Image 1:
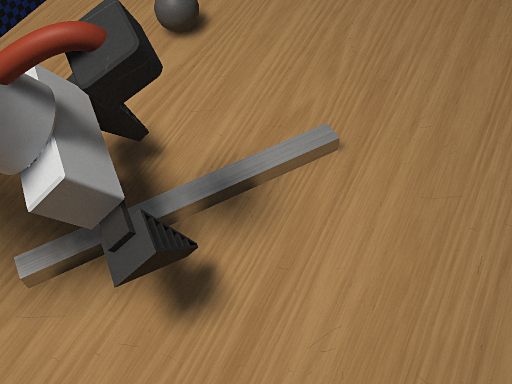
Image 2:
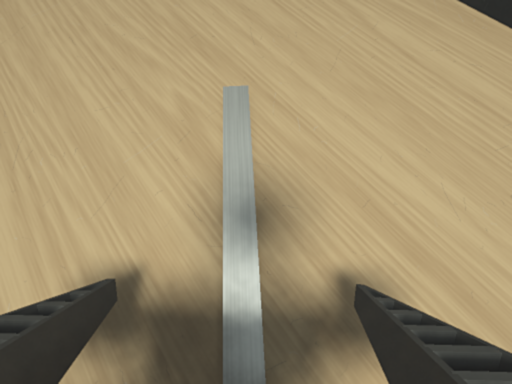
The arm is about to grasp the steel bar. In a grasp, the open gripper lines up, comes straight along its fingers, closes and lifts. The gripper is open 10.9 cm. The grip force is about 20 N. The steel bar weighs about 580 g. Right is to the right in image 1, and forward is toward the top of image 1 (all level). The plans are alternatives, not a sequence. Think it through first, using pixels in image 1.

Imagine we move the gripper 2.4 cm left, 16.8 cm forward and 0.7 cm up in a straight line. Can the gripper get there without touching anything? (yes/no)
Path of the gripper's tip: (165, 188) to (156, 34)
Height above the table: 2.9 cm to 3.6 cm
Nothing is in the way.
Answer: yes

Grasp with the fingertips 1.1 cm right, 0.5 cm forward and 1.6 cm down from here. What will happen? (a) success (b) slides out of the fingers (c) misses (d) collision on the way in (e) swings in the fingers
Open fingertips: (161, 146) and (209, 253)
Their height above the table: 1.3 cm
Way in: clear.
The fingers overlap it by 0.7 cm from their tips.
Width at the pads: 1.9 cm
Once gripped, the pads press on it about 5° from head-on.
Weight: about 580 g
Center of mass: (189, 199)
The pads can hold that.
Answer: a
